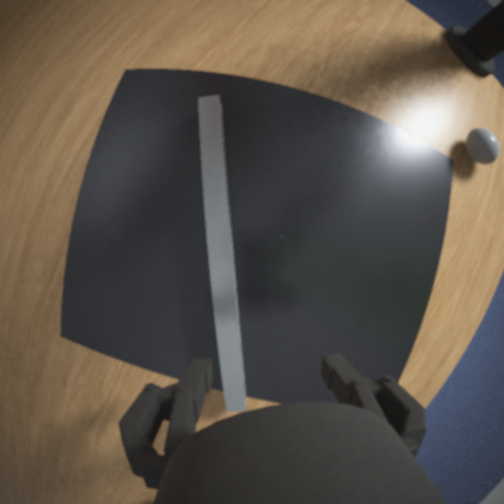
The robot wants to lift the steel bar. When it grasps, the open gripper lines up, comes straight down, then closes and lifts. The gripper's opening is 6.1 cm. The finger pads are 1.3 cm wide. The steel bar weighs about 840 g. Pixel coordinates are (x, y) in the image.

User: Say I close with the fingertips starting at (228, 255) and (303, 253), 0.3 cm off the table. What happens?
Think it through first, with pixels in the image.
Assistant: Way in: a finger hits the steel bar at (226, 264).
Answer: A finger hits the steel bar on the way in.
